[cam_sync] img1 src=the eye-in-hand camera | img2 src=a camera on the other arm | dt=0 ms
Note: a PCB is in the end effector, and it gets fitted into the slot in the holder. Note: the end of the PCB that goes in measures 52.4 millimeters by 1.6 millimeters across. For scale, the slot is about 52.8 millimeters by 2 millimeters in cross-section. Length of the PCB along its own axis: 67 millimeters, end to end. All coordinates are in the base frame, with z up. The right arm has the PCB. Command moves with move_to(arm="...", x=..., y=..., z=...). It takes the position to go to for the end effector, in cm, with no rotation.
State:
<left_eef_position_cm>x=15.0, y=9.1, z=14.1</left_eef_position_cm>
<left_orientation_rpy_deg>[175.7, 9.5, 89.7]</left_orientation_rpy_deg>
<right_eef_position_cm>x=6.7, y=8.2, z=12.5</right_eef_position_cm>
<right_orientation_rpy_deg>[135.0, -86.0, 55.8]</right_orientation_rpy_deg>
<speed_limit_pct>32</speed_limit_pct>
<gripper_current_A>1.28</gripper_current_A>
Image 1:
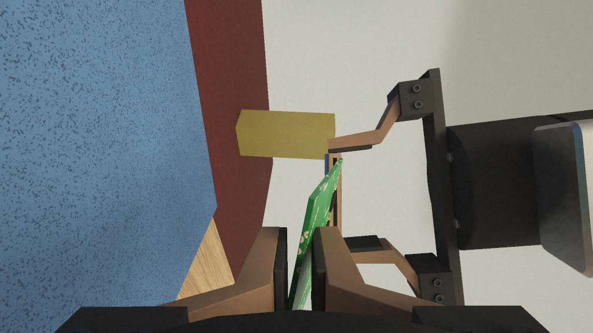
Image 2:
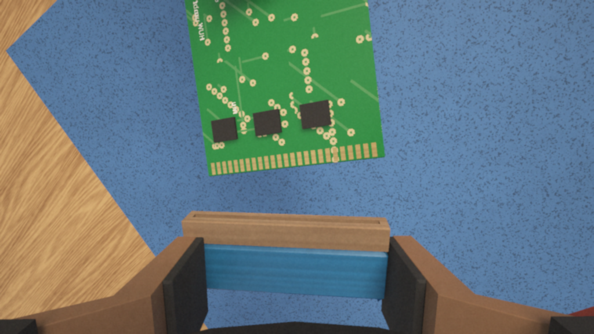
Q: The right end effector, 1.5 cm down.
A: move_to(arm="right", x=6.7, y=8.2, z=11.0)
